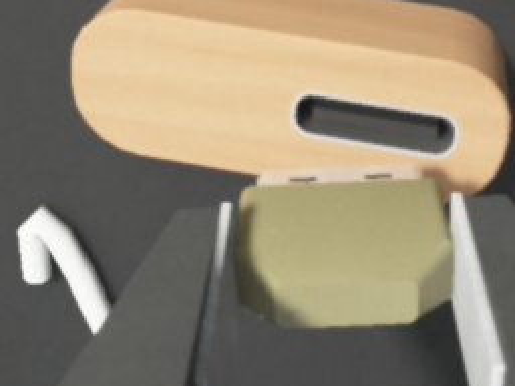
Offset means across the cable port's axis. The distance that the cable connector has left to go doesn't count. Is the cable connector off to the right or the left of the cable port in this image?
The left

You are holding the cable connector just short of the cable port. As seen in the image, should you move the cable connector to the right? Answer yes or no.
Yes

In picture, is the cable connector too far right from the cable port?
No

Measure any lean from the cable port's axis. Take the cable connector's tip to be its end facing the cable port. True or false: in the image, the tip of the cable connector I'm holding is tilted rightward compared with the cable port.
False

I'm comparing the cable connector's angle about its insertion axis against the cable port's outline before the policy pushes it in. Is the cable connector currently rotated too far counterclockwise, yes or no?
Yes.

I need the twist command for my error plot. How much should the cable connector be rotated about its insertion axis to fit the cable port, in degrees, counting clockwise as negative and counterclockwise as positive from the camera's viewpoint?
-9°

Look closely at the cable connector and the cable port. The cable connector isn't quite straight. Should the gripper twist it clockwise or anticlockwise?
clockwise

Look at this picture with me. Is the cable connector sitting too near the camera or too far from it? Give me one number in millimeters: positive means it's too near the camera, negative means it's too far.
-5 mm

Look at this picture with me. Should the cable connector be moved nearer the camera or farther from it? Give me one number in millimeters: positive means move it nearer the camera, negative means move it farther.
+5 mm
